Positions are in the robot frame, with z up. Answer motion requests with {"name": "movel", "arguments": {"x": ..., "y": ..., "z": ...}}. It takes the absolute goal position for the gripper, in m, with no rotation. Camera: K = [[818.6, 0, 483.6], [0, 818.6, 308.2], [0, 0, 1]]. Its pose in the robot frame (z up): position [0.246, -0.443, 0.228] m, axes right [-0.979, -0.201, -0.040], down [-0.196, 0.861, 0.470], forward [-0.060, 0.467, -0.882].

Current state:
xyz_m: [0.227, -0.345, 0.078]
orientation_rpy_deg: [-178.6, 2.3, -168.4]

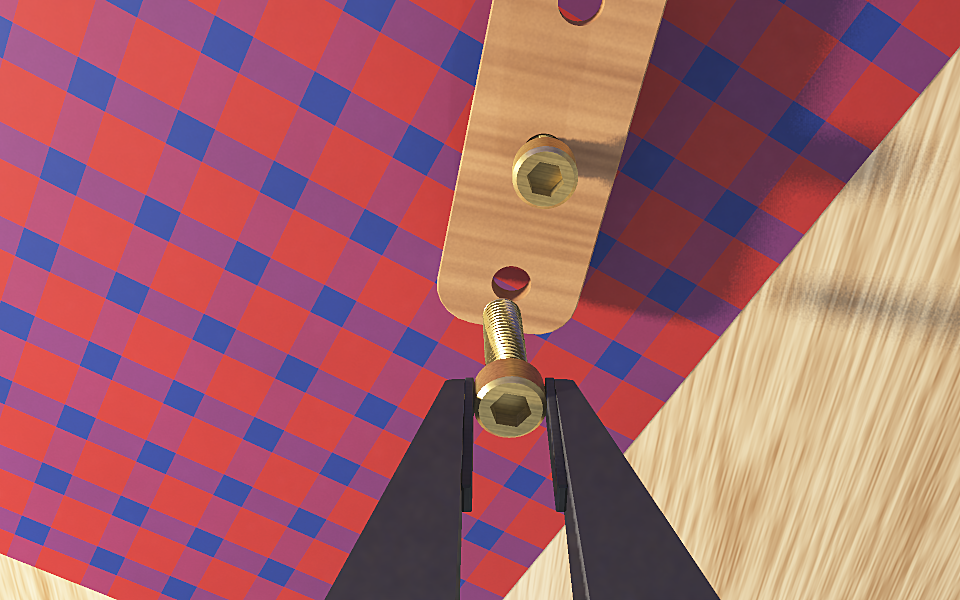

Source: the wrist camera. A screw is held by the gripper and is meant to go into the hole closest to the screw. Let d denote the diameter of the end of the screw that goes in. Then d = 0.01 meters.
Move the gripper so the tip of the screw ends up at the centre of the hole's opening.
{"name": "movel", "arguments": {"x": 0.225, "y": -0.345, "z": 0.060}}
